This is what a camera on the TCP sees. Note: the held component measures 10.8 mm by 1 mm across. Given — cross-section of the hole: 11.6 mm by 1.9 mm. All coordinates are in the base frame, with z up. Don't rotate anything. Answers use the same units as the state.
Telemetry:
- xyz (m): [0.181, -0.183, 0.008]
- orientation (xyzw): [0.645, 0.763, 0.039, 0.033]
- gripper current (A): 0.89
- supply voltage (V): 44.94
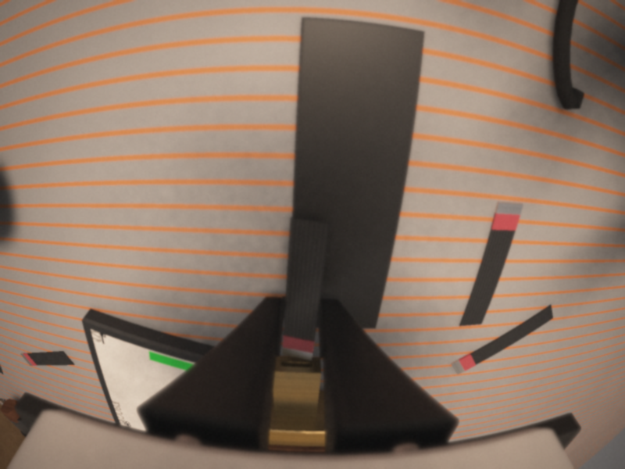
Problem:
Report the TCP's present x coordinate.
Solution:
0.181 m
